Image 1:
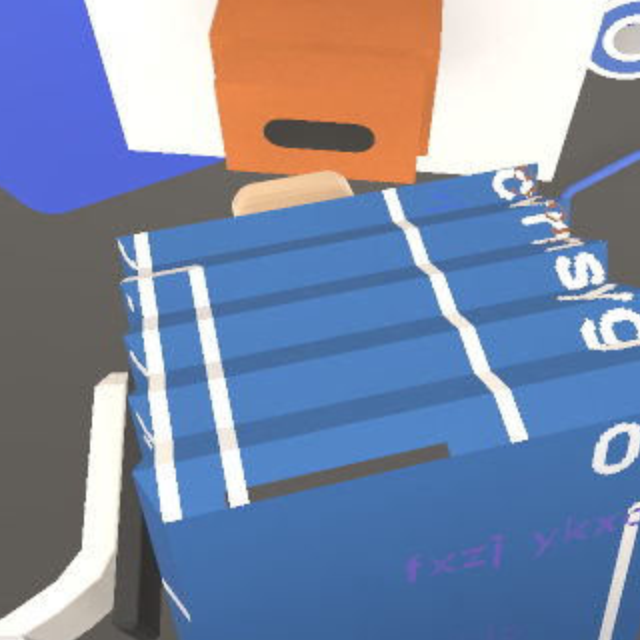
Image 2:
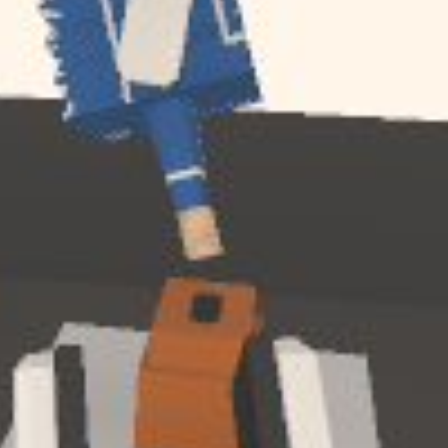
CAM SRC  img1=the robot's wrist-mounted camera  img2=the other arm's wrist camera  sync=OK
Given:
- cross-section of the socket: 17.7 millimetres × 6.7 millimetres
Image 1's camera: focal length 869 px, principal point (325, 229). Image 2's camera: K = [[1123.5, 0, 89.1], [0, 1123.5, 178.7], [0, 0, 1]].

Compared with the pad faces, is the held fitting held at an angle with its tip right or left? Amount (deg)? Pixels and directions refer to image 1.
left, 10°
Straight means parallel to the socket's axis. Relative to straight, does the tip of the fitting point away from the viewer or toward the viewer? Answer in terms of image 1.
away
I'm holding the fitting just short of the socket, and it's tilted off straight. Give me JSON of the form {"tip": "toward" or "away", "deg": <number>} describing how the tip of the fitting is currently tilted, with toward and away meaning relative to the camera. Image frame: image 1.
{"tip": "away", "deg": 22}
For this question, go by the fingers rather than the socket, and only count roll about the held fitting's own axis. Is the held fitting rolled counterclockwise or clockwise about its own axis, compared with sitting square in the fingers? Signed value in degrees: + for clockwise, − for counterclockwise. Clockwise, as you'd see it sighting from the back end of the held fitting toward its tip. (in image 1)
-2
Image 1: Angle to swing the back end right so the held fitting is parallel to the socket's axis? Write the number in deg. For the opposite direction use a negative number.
-16
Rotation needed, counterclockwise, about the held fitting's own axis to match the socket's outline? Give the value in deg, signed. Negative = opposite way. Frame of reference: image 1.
-1
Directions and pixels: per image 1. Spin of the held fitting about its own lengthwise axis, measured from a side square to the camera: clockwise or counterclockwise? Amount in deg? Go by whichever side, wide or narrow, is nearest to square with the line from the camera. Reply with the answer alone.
clockwise, 13°
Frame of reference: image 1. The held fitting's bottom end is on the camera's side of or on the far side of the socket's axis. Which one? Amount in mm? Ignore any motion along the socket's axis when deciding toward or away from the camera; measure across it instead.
camera's side, 0.5 mm
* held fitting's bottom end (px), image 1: (289, 194)
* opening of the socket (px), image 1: (319, 135)
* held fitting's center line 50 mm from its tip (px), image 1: (387, 451)
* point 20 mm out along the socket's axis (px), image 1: (303, 239)
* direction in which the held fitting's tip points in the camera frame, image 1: [-0.23, -0.55, 0.80]
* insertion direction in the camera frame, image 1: [0.11, -0.81, 0.58]
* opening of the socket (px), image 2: (206, 307)
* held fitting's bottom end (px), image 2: (205, 256)
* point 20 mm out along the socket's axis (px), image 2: (213, 220)
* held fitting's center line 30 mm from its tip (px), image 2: (172, 119)
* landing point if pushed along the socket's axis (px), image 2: (201, 312)
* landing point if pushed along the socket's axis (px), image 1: (300, 130)
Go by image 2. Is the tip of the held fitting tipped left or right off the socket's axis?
right
